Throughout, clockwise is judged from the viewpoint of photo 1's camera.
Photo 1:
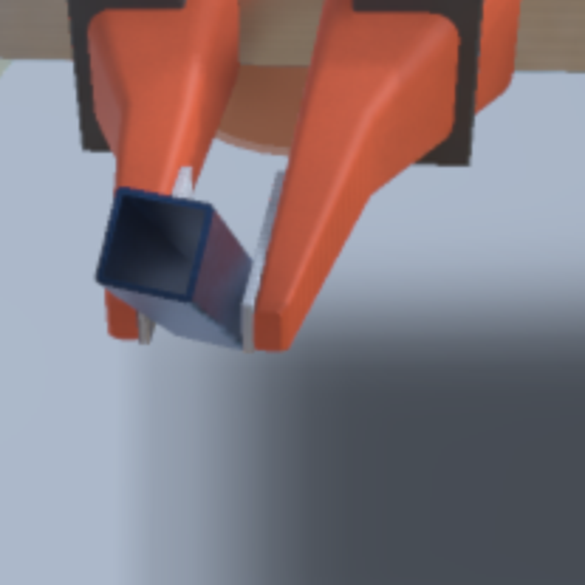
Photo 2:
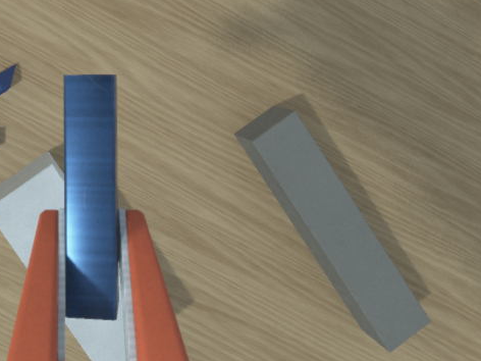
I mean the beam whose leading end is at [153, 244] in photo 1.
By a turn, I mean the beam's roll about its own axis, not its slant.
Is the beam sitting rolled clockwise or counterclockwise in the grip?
clockwise
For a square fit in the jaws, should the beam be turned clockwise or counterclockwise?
counterclockwise
